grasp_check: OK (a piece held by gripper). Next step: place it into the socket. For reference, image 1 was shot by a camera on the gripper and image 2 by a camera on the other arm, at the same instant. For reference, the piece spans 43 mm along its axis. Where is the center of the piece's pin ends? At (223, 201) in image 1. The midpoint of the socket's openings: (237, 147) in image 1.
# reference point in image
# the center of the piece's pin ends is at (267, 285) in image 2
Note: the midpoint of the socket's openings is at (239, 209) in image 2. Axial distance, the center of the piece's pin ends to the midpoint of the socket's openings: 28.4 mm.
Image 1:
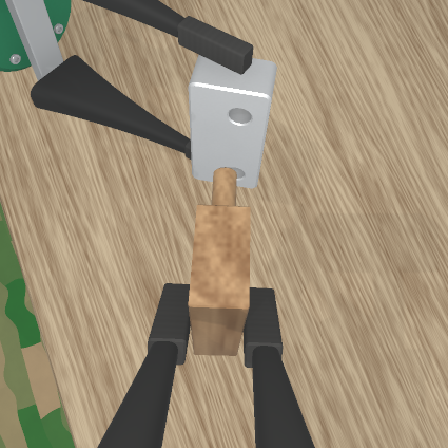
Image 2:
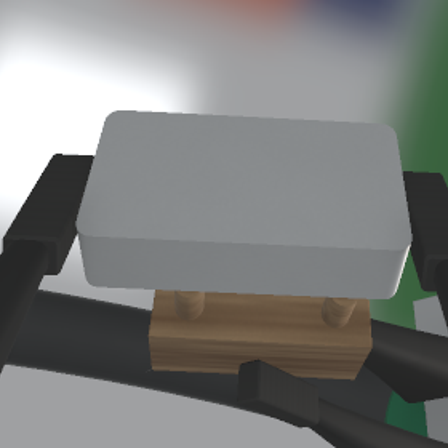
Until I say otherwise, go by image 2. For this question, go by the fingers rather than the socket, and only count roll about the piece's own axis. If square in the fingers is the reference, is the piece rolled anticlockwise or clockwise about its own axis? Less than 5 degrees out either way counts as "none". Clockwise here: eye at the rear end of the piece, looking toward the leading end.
none

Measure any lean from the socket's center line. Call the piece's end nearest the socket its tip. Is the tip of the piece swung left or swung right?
It's swung right.

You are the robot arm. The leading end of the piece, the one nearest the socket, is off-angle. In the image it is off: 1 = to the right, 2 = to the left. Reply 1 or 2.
1

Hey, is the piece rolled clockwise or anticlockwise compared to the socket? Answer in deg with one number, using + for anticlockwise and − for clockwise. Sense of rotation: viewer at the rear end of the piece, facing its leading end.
-0.1

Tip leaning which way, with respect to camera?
Toward the camera.

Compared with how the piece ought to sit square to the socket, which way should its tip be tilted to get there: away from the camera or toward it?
Away from the camera
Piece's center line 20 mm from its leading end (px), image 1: (220, 258)
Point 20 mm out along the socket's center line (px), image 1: (227, 191)
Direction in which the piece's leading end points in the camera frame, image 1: [0.01, -0.82, 0.58]
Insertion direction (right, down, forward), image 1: [0.15, -0.78, 0.60]
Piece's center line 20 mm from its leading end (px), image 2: (261, 316)
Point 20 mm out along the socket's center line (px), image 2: (237, 263)
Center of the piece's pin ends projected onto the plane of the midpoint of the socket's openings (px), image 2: (275, 211)
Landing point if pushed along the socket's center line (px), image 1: (237, 135)

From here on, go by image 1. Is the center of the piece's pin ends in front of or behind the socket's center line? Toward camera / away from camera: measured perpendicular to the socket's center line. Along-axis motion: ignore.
In front

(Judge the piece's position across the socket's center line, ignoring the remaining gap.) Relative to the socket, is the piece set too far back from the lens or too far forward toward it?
Too far forward toward the lens, 7.3 mm.

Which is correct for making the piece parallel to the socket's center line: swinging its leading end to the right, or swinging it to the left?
Right

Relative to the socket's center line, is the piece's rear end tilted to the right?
Yes
